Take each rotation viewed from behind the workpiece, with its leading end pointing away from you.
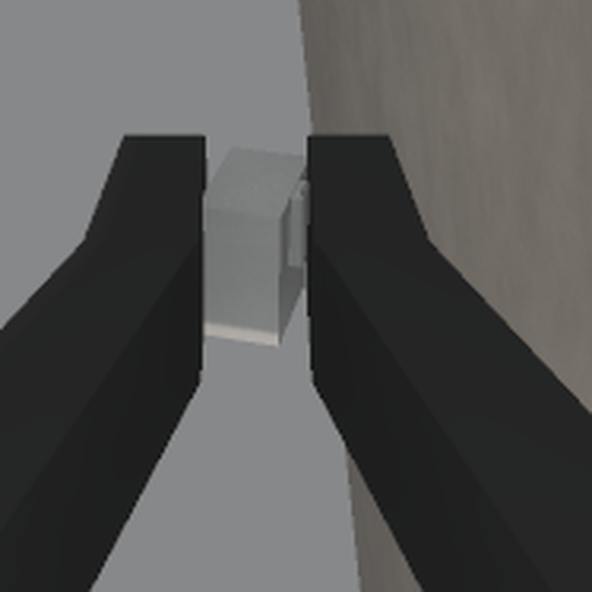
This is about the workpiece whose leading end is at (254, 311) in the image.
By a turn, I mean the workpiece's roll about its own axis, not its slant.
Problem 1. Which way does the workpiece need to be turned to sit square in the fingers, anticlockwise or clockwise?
anticlockwise
